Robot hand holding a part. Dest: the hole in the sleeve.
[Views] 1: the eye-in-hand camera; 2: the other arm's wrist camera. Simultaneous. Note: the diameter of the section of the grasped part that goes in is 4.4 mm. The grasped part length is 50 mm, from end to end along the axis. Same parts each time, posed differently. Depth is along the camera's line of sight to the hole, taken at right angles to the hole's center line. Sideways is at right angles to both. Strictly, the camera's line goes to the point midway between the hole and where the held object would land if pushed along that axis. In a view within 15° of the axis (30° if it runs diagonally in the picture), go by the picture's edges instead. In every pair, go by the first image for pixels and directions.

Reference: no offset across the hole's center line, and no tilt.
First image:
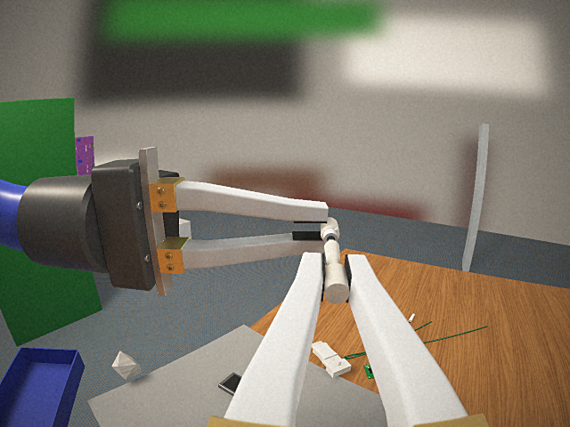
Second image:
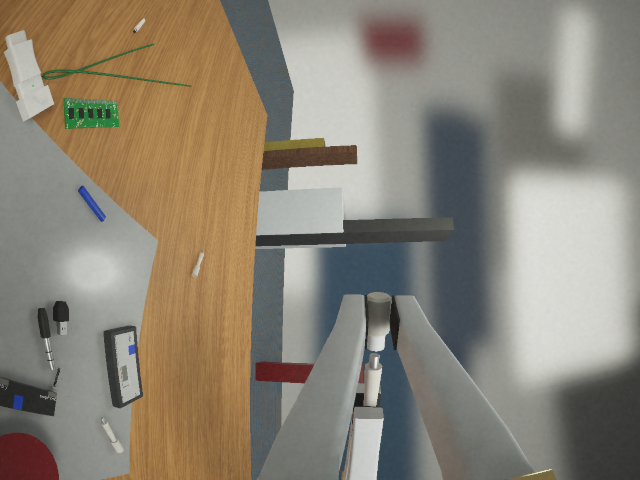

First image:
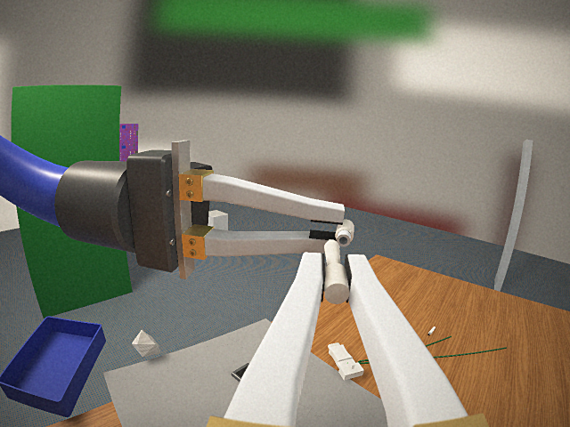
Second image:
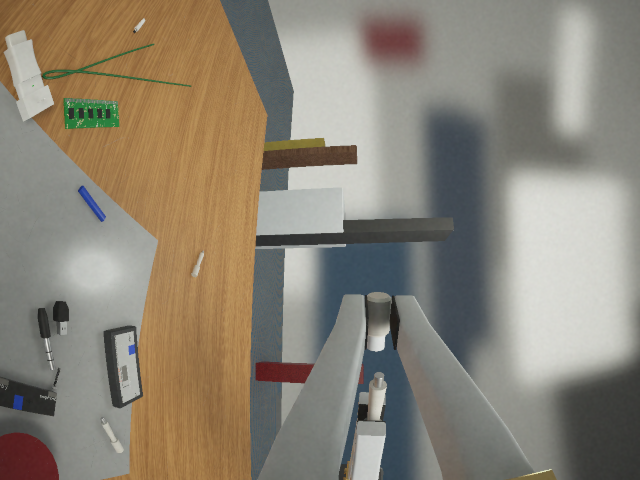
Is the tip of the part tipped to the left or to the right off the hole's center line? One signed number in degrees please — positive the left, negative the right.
9
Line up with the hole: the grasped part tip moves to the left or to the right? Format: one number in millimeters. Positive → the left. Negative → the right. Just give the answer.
-6.4
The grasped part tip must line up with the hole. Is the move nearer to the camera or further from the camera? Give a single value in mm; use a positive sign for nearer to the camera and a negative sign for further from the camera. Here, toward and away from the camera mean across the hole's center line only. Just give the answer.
-1.7
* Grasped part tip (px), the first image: (331, 242)

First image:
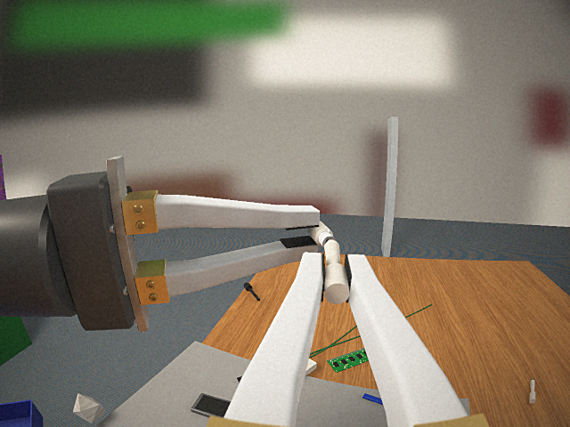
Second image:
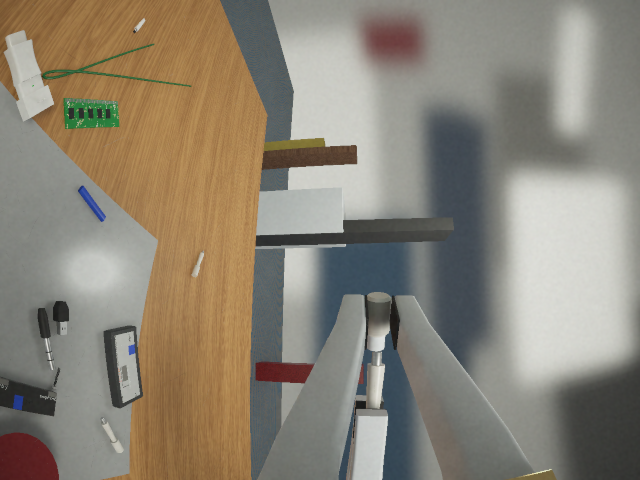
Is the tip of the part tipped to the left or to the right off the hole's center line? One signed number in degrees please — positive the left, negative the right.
-14
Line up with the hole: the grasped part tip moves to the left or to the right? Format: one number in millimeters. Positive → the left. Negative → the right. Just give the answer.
0.8
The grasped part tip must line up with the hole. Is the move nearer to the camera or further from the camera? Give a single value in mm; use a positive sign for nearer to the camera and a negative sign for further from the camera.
-0.7
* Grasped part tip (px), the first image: (331, 242)
